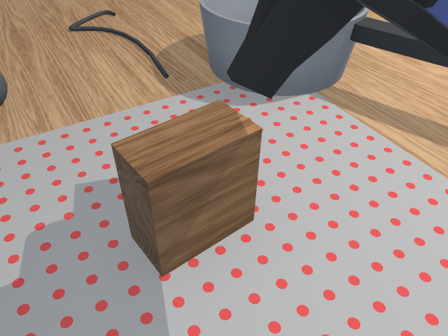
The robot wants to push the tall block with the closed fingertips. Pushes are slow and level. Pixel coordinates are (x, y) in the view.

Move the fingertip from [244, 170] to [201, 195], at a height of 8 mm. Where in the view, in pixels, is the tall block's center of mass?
[191, 186]

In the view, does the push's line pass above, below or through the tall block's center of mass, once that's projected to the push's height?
Above it

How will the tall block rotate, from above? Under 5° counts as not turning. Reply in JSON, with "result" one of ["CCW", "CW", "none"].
{"result": "CCW"}
